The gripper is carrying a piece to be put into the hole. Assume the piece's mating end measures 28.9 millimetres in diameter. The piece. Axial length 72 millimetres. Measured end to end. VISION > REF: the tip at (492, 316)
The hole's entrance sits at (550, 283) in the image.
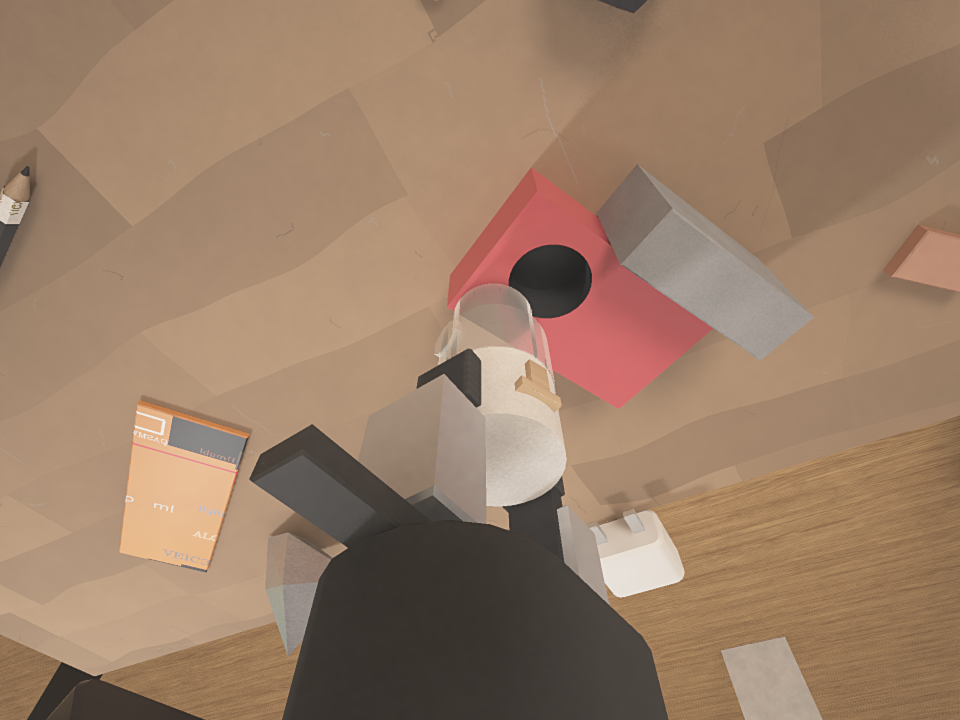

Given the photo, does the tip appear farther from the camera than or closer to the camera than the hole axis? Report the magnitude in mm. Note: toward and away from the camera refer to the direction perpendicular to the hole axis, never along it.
10 mm farther

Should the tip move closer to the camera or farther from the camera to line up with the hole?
Closer

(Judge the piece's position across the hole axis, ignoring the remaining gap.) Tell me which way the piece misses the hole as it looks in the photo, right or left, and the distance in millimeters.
Left, 22 millimeters

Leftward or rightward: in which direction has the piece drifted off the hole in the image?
Leftward
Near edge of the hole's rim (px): (546, 244)
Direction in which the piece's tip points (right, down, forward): [0.00, -0.60, 0.80]
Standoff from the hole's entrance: 0 mm
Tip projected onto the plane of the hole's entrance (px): (492, 315)
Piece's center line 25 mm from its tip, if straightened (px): (494, 356)
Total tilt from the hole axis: 0°
